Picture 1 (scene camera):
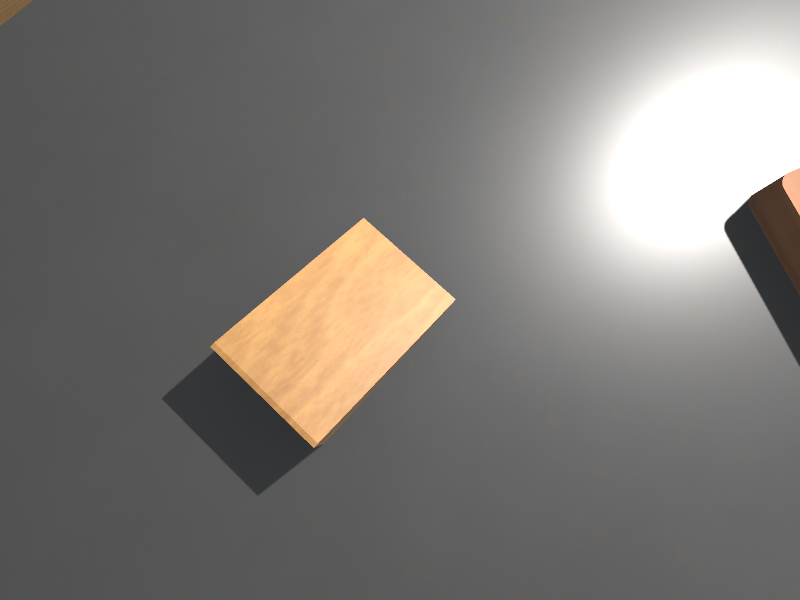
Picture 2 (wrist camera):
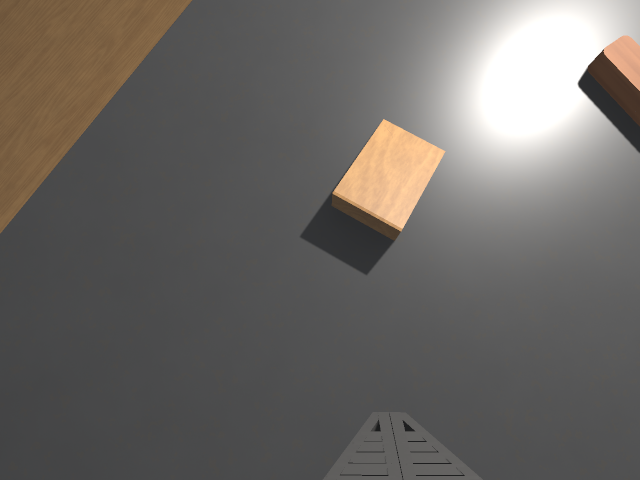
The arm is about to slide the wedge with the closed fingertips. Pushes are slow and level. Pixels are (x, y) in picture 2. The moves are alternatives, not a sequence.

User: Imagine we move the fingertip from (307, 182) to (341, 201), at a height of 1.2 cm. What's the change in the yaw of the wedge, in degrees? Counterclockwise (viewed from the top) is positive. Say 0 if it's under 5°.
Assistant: 25

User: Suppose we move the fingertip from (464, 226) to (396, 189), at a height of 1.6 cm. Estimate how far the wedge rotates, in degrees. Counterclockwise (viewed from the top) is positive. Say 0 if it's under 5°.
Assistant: 0

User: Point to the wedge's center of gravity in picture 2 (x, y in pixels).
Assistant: (383, 186)
